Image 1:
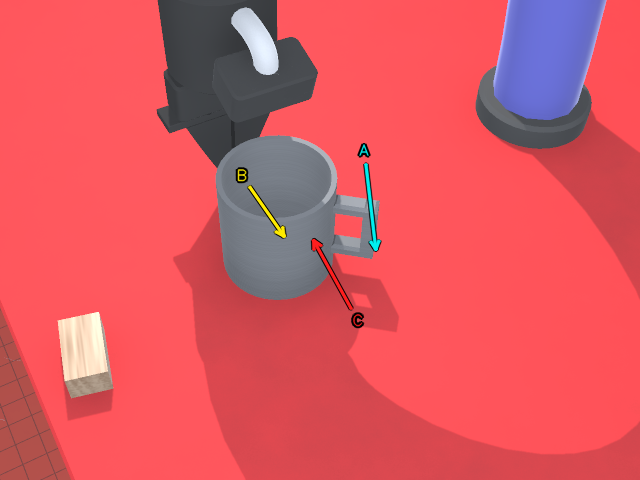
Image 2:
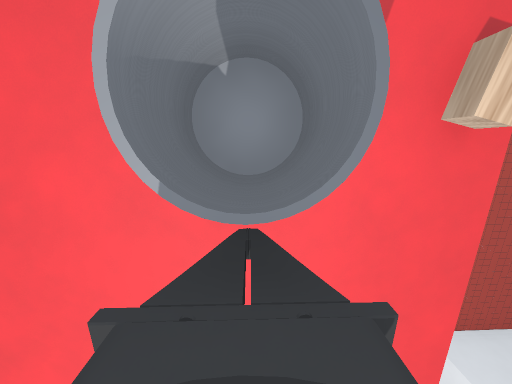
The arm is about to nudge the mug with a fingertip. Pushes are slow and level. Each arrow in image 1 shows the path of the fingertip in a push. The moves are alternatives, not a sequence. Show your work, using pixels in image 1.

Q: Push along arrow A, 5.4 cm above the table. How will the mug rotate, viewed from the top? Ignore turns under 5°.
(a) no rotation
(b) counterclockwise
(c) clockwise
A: Center of mass: (286, 225)
Path: (365, 164) to (375, 249)
Looking along the push, its line passes 5.5 cm left of the center of mass.
Pushing on the left turns it clockwise.
Answer: c

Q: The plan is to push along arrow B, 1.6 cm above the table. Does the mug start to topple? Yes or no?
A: Center of mass: (286, 225)
Path: (249, 187) to (284, 236)
The push is 1.6 cm up, and the edge of the base is 3.4 cm past the center of mass.
Tipping takes table friction over about 2.1, and most tables have less.
Answer: No
